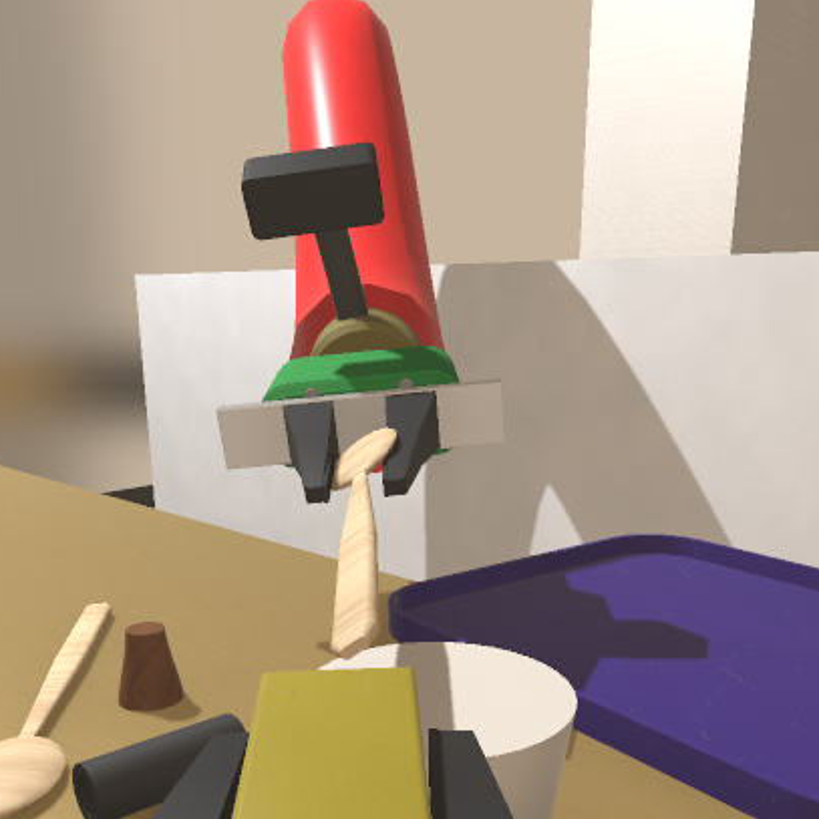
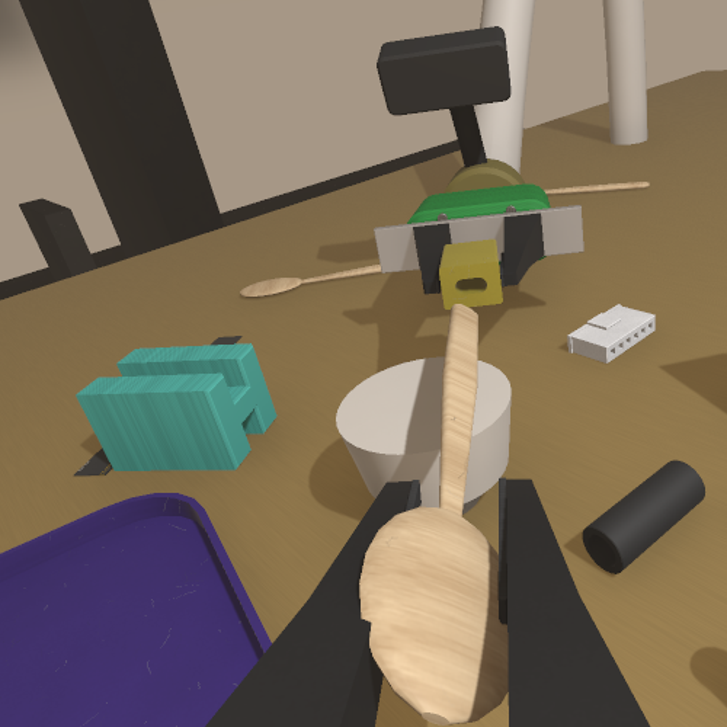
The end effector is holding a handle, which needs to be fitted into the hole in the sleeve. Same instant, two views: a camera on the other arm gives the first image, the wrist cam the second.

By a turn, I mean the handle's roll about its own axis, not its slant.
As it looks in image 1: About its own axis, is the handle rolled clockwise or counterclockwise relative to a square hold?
counterclockwise
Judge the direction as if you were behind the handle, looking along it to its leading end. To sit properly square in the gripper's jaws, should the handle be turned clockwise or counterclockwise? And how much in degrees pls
31° counterclockwise
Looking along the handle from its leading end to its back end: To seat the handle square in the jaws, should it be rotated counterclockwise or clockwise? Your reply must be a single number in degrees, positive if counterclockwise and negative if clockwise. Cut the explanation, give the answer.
-31
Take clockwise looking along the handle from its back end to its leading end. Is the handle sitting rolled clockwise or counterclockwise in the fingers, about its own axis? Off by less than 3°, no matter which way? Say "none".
clockwise
